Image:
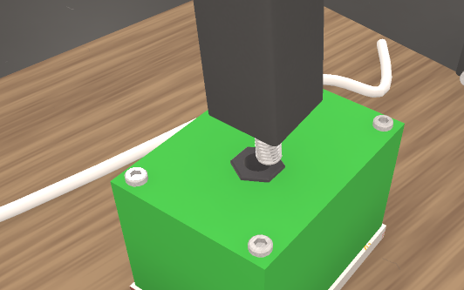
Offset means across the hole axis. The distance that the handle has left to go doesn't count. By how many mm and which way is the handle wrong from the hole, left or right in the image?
3.5 mm right

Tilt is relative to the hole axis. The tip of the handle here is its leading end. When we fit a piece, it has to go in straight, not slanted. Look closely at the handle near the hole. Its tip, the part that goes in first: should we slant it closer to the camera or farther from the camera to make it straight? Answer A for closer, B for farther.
A

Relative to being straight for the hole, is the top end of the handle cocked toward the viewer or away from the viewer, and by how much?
Toward the viewer, 6°

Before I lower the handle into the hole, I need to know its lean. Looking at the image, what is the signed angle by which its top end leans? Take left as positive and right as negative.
3°

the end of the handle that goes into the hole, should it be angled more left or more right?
left

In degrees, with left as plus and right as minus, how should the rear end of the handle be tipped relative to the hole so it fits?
-3°
